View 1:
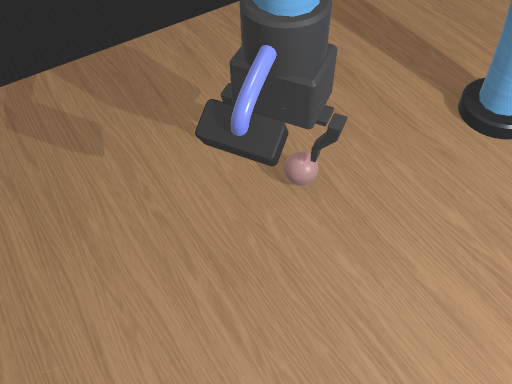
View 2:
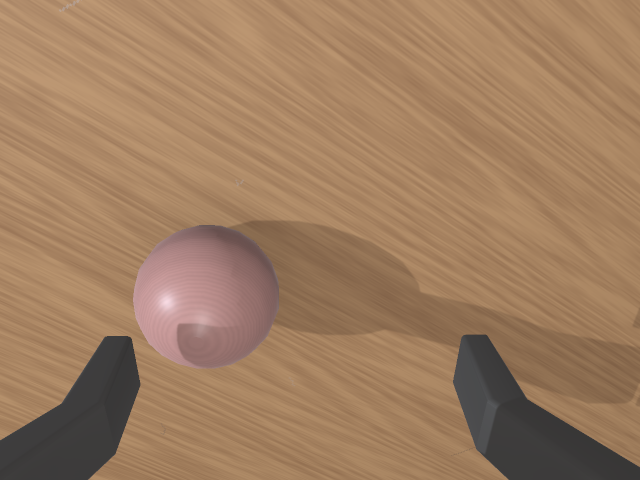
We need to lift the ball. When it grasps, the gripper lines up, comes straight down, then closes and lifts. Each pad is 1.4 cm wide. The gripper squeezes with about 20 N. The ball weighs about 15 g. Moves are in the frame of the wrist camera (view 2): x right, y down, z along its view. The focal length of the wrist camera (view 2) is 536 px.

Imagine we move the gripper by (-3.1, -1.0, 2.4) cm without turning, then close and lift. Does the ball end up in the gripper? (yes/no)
yes

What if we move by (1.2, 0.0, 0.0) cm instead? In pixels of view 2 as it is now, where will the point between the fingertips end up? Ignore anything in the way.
(353, 361)
